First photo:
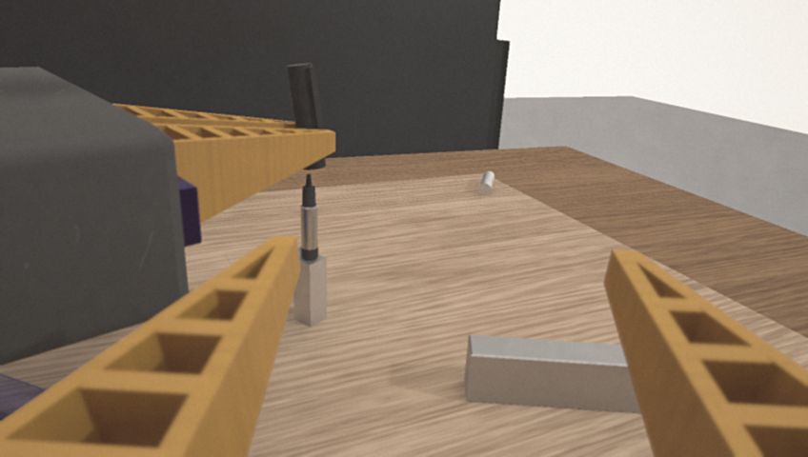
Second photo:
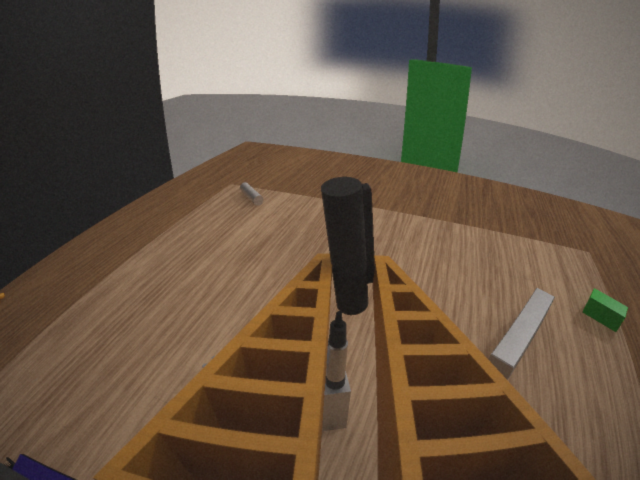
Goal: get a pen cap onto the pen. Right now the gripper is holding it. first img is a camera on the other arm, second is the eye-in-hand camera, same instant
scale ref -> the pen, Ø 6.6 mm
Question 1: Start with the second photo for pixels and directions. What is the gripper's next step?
Swing the pen cap's top 7 deg right and 5 deg away from the camera, pivoting on its leading end. Shift the pen cap 4.3 mm left. Then push it straight on.
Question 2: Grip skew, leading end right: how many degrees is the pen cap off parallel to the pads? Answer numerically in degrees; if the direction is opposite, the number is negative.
7
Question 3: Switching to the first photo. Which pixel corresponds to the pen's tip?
(308, 174)
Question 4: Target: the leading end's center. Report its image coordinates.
(314, 167)
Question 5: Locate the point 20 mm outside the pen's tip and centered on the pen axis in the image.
(308, 130)
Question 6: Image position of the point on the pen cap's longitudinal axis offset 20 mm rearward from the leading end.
(307, 122)
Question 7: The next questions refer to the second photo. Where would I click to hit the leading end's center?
(352, 303)
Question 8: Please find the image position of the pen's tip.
(339, 313)
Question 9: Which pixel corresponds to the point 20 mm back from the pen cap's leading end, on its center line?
(348, 258)
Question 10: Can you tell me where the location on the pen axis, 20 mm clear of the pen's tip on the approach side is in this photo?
(341, 266)
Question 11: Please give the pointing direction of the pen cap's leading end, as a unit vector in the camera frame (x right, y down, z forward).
[0.12, 0.80, 0.59]
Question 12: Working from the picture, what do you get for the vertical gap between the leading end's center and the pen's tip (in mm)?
4.4
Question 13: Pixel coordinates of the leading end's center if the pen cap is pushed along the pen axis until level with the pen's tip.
(351, 313)
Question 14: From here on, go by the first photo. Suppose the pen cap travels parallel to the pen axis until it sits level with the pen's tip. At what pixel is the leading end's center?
(314, 176)
